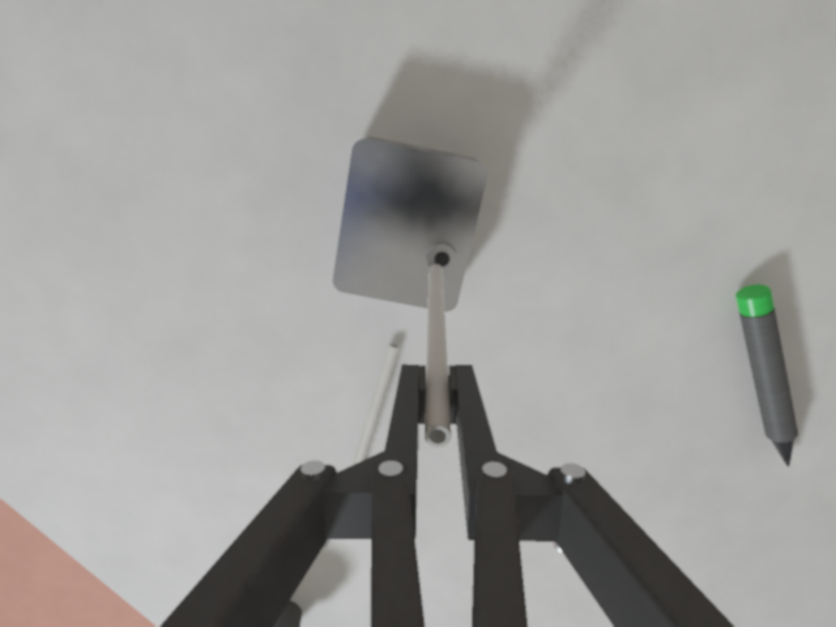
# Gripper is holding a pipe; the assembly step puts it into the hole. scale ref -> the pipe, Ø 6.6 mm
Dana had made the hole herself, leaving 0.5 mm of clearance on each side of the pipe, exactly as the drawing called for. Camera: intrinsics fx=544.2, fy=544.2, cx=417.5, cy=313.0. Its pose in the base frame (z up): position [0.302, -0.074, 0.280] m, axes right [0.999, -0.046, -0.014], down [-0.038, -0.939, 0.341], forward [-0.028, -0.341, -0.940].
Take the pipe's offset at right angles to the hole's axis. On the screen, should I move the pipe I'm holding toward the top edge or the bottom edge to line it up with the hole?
top
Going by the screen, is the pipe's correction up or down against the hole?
The correction is up on the screen.
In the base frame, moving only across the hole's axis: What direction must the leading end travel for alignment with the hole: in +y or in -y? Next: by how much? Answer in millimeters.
+y, 5 mm
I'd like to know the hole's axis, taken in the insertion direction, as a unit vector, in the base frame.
[0.00, 0.00, -1.00]
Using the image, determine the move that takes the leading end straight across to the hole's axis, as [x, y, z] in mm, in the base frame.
[3.1, 5.3, 0.0]
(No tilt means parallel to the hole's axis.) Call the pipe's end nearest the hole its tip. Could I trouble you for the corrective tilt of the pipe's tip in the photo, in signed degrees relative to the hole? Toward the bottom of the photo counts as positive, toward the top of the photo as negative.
+2°
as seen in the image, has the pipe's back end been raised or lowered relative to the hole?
it's been lowered.
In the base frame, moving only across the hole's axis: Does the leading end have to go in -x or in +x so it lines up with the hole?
+x
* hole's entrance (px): [441, 259]
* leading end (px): [435, 271]
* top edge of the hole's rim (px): [442, 251]
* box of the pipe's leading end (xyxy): [428, 264, 442, 277]
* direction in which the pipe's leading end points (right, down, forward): [0.03, -0.37, 0.93]
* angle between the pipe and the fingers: 2°
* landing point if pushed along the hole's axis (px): [435, 270]
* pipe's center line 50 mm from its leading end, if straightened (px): [438, 306]
